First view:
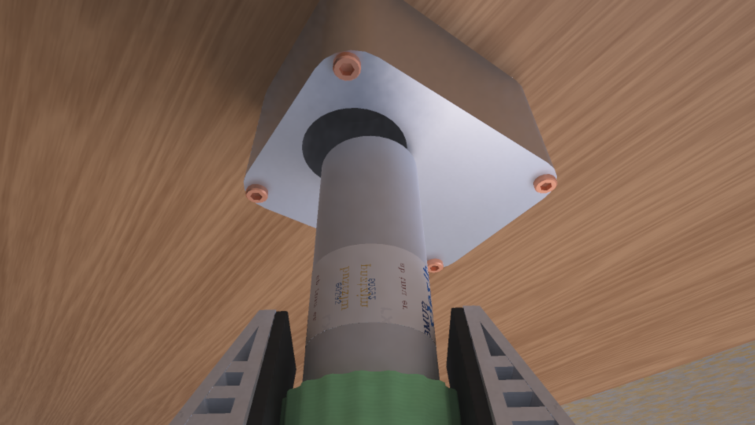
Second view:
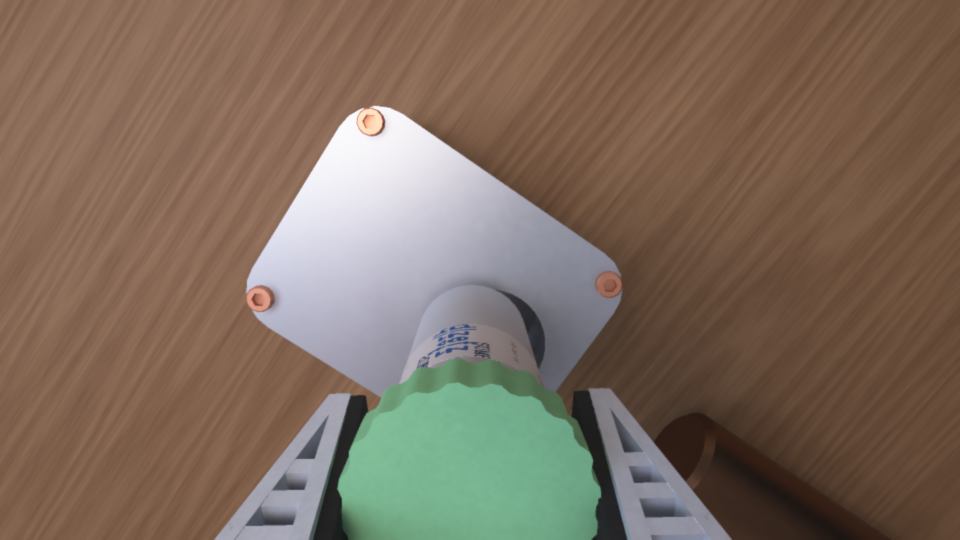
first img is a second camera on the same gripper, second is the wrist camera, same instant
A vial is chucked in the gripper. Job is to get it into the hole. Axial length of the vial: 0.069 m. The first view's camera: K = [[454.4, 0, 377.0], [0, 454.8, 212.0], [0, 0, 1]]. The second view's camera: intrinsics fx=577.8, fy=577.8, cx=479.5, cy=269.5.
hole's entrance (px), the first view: (354, 151)
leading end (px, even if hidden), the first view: (369, 170)
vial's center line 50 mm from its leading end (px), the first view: (370, 347)
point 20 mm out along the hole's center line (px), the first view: (353, 207)
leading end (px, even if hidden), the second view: (472, 336)
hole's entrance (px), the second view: (488, 345)
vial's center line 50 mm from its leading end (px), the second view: (470, 433)
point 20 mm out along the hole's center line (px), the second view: (490, 374)
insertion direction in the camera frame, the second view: [-0.01, -0.18, 0.98]
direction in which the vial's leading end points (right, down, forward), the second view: [-0.01, -0.18, 0.98]
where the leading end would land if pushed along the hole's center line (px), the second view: (472, 331)
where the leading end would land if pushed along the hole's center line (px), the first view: (369, 160)

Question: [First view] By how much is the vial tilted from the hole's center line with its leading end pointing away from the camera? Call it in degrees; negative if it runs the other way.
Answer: 0.0

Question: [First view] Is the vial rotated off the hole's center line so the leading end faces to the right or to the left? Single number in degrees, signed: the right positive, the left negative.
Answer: 0.0

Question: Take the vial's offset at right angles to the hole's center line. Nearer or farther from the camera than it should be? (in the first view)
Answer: farther
